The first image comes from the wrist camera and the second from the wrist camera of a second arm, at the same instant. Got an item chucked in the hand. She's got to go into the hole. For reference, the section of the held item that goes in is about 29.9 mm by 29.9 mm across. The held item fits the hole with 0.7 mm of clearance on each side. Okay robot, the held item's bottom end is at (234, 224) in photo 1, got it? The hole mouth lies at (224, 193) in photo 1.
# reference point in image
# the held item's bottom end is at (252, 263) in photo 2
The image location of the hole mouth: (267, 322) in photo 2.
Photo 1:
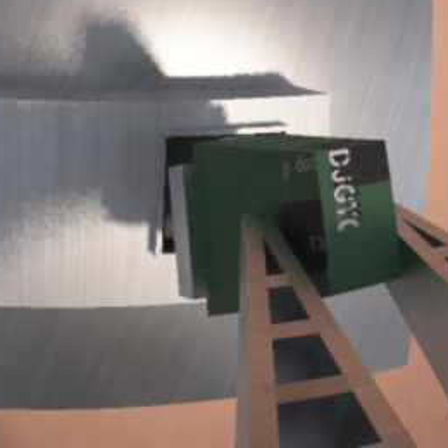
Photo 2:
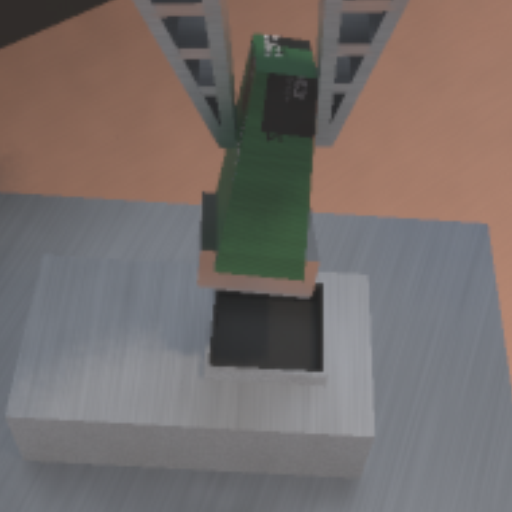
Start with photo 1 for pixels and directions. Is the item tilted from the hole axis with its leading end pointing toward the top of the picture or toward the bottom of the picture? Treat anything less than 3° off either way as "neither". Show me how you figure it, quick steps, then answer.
Leading end at (234, 224)
50 mm back along its center line: (343, 218)
If it were straight, that would be at (321, 303)
The difference has a component of 77.4 px toward the top of the picture
At about 5.36 px/mm, that's 77.4 / 5.36 = 14.4 mm
Its rear end leans asin(14.4 / 50) = 17° that way, so its leading end points toward the bottom of the picture
So: Down
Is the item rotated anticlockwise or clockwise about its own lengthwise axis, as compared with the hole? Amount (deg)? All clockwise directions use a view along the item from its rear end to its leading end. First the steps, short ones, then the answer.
Across its leading end, its midline runs from (228, 165) to (239, 282)
Matched to the hole, that would run from (230, 165) to (236, 283)
So it's rolled about 3° anticlockwise
So: Anticlockwise, 3°
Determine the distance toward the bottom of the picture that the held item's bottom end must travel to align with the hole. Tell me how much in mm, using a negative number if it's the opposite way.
-0.2
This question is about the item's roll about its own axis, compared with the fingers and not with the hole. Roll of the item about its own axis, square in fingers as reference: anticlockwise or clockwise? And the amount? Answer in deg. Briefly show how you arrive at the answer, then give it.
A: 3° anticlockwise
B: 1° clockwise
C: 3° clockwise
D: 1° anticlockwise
Across its leading end, its midline runs from (228, 165) to (239, 282)
Square in the fingers, that would run from (230, 165) to (236, 283)
So it's rolled about 3° anticlockwise
So: A
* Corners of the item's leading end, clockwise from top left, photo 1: (169, 171), (282, 158), (295, 272), (179, 291)
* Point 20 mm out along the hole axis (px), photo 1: (248, 213)
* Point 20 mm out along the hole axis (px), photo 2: (271, 279)
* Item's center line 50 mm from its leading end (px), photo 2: (280, 78)
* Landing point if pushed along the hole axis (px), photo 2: (249, 322)
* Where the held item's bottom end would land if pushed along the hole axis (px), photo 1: (204, 196)
